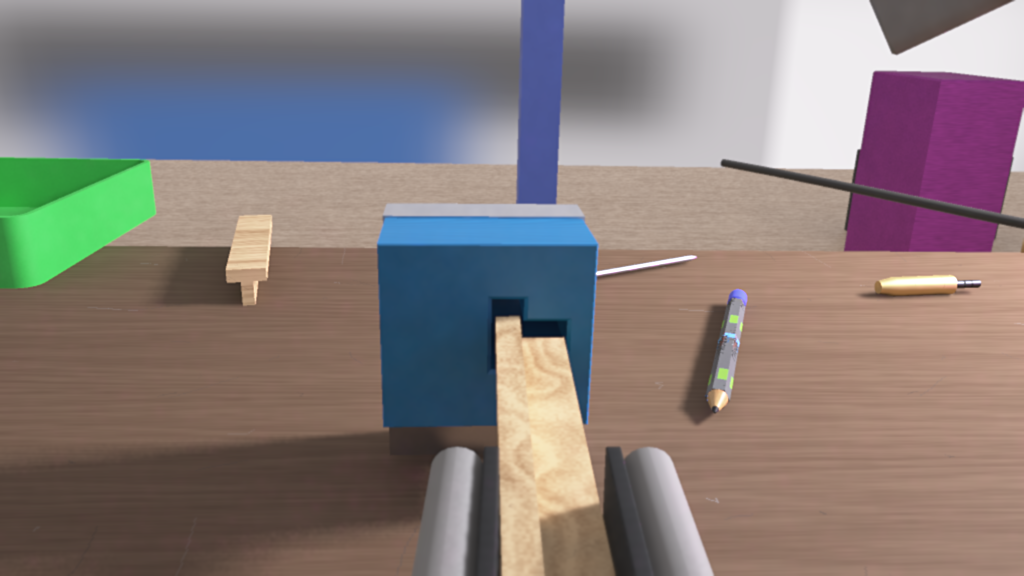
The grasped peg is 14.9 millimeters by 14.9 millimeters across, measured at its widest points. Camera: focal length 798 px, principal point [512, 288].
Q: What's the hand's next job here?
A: Swing the grasped peg's rear end 3° to the right, pivoting on its leading end. Move the grasped peg 1.9 mm toward the viewer. Then slide it straight in.
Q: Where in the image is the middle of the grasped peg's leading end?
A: [529, 347]
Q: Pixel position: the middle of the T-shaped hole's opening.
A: [529, 336]
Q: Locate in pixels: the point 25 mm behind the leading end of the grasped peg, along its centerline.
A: [536, 402]
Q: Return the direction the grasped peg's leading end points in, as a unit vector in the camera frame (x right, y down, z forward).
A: [-0.03, -0.35, 0.93]
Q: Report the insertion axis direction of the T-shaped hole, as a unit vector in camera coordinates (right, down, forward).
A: [-0.07, -0.32, 0.94]
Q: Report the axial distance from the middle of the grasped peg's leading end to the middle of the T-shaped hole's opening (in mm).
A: 2.0
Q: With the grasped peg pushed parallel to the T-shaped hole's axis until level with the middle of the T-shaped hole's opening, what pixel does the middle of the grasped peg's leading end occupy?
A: [529, 344]
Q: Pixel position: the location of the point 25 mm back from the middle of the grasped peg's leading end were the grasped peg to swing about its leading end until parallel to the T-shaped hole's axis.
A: [541, 399]
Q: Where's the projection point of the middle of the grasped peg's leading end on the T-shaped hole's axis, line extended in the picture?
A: [530, 339]
